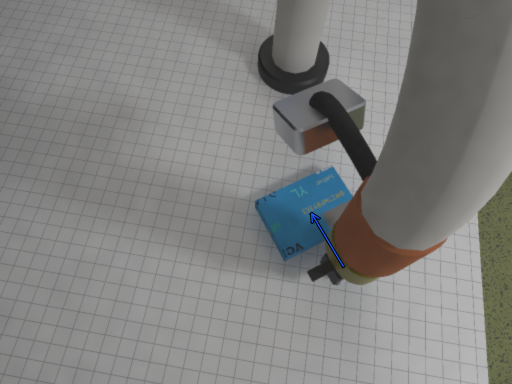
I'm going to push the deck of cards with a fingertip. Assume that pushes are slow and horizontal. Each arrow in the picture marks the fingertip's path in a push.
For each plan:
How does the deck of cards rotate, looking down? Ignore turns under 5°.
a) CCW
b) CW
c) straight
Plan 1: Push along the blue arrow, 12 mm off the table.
c
